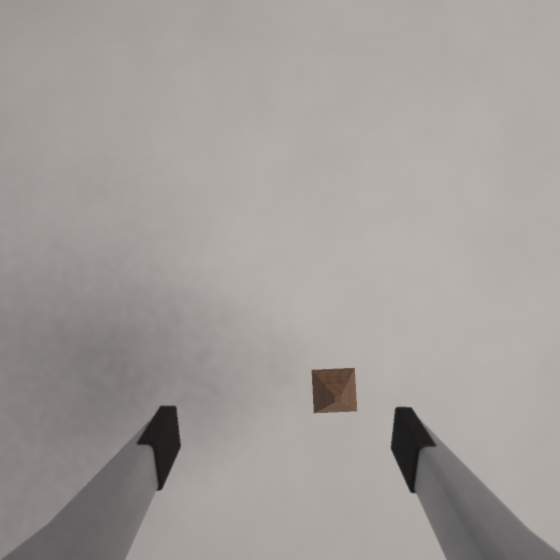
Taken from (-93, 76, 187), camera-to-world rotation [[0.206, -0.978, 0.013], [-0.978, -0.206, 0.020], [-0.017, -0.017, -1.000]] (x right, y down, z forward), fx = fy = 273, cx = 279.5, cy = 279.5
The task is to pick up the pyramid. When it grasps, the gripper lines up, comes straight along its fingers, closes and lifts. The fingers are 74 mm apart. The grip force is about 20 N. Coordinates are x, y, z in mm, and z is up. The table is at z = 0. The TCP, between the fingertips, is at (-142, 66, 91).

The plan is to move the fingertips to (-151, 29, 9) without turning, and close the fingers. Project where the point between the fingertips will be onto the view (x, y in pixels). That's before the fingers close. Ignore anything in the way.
(336, 387)

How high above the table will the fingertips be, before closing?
9 mm

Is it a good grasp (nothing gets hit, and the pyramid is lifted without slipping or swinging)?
No.
